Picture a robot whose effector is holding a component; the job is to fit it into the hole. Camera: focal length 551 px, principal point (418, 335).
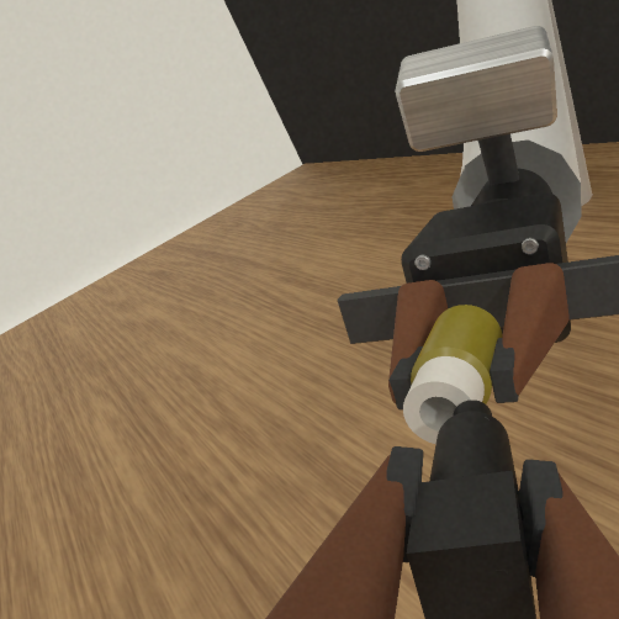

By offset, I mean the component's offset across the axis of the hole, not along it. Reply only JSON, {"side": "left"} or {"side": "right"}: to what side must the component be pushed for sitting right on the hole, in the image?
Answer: {"side": "left"}

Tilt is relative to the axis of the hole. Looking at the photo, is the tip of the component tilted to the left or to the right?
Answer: To the left.

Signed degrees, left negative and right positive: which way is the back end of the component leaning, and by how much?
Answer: +7°

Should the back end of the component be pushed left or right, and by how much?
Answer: Left, 7°

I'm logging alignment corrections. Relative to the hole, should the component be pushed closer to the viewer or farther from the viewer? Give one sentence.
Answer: It should be pushed farther from the viewer.

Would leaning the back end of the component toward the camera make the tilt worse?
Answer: Yes
